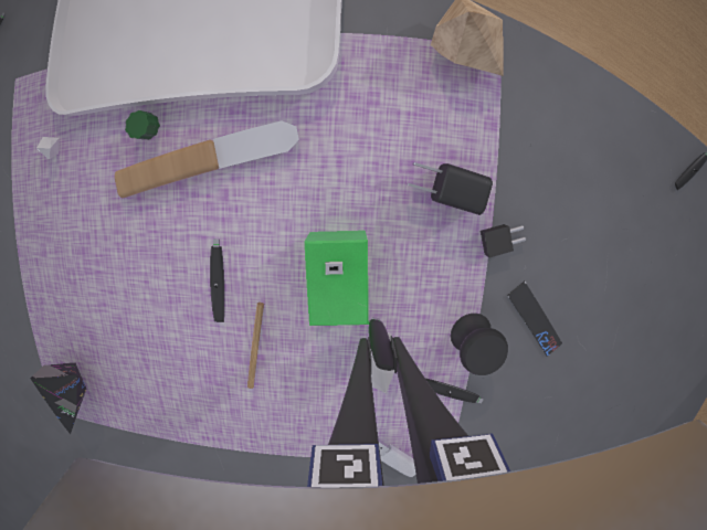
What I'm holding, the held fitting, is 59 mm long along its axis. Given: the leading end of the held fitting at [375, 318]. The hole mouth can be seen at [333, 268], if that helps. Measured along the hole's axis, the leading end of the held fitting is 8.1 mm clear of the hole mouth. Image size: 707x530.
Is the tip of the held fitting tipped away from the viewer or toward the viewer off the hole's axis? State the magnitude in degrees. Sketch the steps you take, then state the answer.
Tip at [375, 318]
50 mm back along its center line: [383, 358]
If it were straight, that would be at [383, 363]
The difference has a component of 4.8 px toward the viewer
At about 2.0 px/mm, that's 4.8 / 2.0 = 2.4 mm
Its back end leans asin(2.4 / 50) = 3° that way, so its tip points away from the viewer
=> Away, 3°
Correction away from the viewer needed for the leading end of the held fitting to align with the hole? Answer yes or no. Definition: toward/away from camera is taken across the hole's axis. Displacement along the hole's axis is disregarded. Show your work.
Tip at [375, 318], hole at [333, 268]
Gap along the axis ≈ 8.1 mm
Pushed straight in, it lands at [374, 313]
Its miss has a component of 46.5 px away from the viewer
Scale that way ≈ 1.69 px/mm
Offset = 46.5 / 1.69 = 27.5 mm
=> No
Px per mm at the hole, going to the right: 1.8
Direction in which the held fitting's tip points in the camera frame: [-0.01, -0.21, 0.98]
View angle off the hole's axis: 15°
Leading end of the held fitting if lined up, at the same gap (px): [333, 272]
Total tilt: 3°
